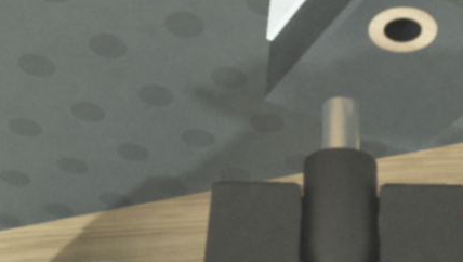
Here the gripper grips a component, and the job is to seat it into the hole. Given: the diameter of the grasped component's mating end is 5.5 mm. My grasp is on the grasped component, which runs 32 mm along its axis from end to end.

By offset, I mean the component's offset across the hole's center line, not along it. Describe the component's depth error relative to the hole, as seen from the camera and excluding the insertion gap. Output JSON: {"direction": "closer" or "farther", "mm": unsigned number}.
{"direction": "farther", "mm": 7.6}
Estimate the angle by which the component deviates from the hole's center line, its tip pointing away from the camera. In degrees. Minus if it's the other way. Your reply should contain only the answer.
-3
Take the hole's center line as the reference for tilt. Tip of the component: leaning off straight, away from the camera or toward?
Toward
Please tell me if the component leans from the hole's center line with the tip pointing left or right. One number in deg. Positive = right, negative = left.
-1
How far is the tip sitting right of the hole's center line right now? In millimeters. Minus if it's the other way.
-9.5
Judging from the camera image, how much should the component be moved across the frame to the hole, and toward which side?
9.5 mm toward the right
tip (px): (340, 102)
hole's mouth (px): (402, 30)
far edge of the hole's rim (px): (402, 42)
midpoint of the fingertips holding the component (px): (340, 194)
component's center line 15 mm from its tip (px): (340, 190)
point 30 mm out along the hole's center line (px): (408, 206)
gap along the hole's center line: 8.1 mm
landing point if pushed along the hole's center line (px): (341, 61)
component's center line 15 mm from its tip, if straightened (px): (338, 187)
